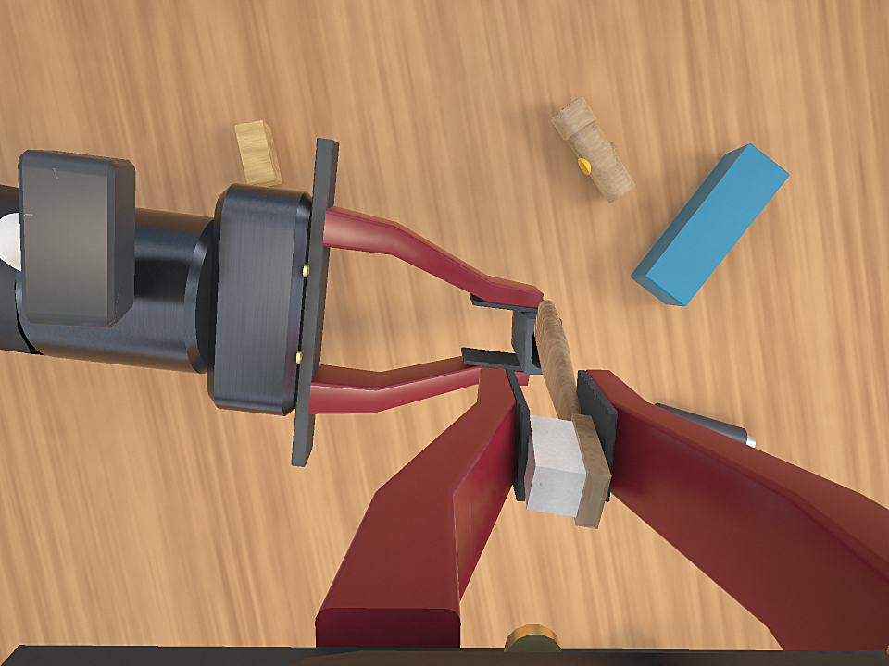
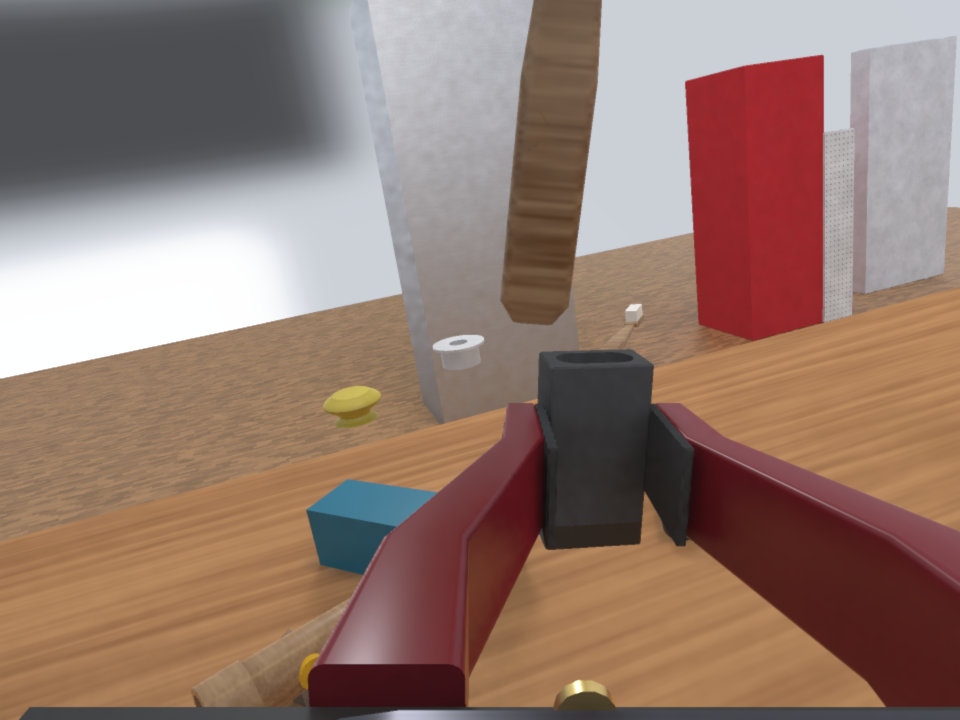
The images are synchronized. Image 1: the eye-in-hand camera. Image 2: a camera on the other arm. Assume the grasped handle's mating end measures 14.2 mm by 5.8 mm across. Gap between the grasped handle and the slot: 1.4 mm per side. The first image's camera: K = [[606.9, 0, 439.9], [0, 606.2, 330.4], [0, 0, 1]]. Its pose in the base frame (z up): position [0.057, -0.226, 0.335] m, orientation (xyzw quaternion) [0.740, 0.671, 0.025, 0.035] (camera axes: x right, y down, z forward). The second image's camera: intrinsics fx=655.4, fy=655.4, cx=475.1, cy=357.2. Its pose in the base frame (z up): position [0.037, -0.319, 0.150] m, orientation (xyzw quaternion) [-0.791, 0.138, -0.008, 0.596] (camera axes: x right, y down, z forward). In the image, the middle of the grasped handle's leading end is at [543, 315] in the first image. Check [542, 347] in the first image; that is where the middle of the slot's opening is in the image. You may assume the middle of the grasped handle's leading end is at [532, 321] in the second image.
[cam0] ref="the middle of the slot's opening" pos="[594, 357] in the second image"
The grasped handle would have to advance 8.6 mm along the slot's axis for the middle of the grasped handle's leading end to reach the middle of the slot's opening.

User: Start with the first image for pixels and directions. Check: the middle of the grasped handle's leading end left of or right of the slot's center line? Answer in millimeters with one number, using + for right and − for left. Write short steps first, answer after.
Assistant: Leading end at [543, 315], slot at [542, 347]
Gap along the axis ≈ 8.6 mm
Pushed straight in, it lands at [539, 310]
Its miss has a component of 4.8 px left
Scale that way ≈ 2.65 px/mm
Offset = 4.8 / 2.65 = 1.8 mm
So: -1.8
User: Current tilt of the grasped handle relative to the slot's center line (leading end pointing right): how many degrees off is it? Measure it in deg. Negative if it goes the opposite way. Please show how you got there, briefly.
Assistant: Leading end at [543, 315]
50 mm back along its center line: [556, 365]
If it were straight, that would be at [573, 354]
The difference has a component of 16.2 px left
At about 3.55 px/mm, that's 16.2 / 3.55 = 4.6 mm
Its tail end leans asin(4.6 / 50) = 5° that way, so its leading end points right
So: 5
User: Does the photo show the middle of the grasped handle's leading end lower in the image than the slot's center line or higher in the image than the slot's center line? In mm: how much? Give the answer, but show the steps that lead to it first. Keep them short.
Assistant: Leading end at [543, 315], slot at [542, 347]
Gap along the axis ≈ 8.6 mm
Pushed straight in, it lands at [539, 310]
Its miss has a component of 36.7 px up in the image
Scale that way ≈ 2.57 px/mm
Offset = 36.7 / 2.57 = 14.3 mm
So: 14.3 mm higher
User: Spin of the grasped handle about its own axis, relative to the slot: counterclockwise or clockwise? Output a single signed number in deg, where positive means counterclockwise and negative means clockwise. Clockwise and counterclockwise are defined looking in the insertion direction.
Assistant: -7
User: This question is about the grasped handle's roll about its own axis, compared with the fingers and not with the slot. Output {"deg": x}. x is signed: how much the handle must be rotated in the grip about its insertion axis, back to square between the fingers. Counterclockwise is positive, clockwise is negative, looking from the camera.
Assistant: {"deg": 7}
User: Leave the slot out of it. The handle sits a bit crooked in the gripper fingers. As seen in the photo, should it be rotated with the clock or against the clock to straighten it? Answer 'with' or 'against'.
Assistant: against
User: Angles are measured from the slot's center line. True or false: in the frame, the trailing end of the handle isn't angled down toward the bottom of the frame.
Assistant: False
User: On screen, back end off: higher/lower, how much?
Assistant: Lower, 4°
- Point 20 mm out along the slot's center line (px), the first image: [552, 363]
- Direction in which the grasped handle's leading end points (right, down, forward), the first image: [0.09, -0.30, 0.95]
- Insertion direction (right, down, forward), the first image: [0.00, -0.24, 0.97]
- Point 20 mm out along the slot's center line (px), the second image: [599, 264]
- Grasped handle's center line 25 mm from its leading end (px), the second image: [546, 198]
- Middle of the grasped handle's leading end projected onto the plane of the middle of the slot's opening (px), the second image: [531, 361]
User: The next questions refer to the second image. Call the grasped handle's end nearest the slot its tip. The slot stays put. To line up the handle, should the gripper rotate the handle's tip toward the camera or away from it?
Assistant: Rotate the tip 4° toward the camera.
